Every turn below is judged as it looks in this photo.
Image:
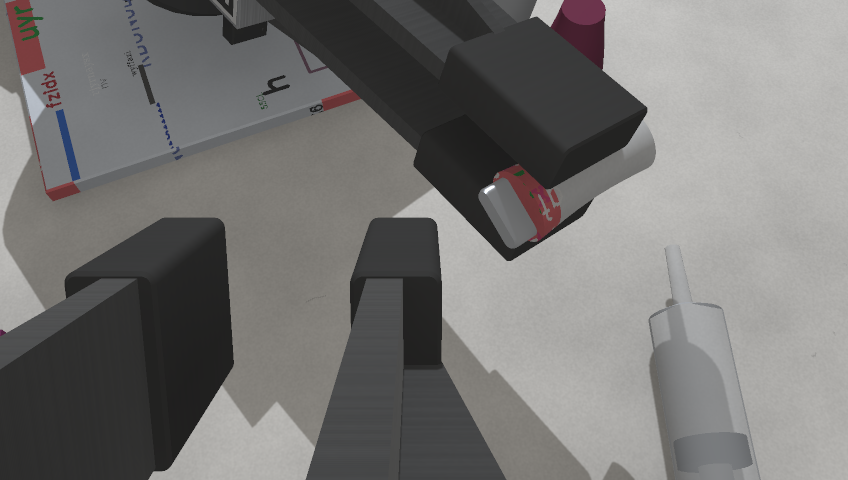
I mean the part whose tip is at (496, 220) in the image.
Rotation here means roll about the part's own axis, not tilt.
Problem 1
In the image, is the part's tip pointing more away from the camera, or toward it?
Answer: Toward

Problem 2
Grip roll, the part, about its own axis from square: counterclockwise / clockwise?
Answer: Clockwise
